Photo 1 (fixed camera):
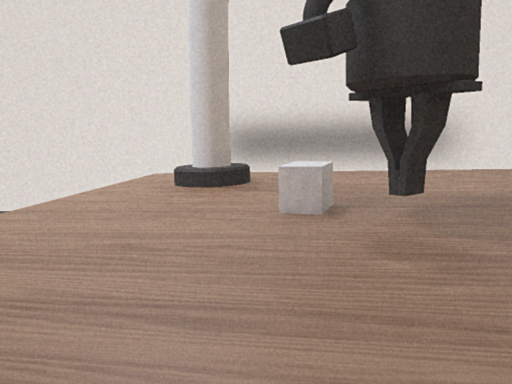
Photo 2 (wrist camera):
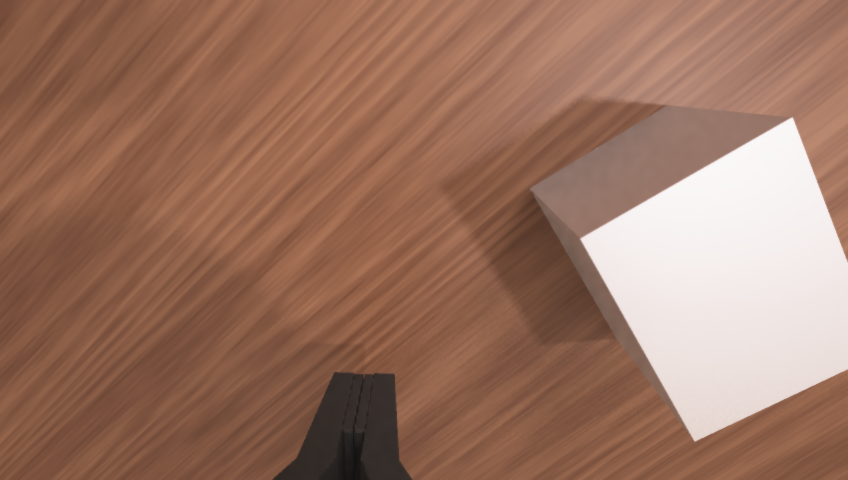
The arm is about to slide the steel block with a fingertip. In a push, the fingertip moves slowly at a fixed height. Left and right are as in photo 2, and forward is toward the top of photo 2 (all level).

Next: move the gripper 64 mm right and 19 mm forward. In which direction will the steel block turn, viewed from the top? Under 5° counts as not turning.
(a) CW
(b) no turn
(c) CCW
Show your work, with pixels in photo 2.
The push goes from (364, 416) to (672, 337).
In photo 2, it goes mostly right.
The center of mass is at (680, 258). Projected to the push's height, it's at (669, 251).
The push's line passes below the center of mass.
Pushing right, below the center of mass, turns it counterclockwise.
Answer: c

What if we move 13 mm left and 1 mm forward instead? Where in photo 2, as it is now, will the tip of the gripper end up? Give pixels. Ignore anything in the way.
(305, 413)

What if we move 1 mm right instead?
(370, 416)
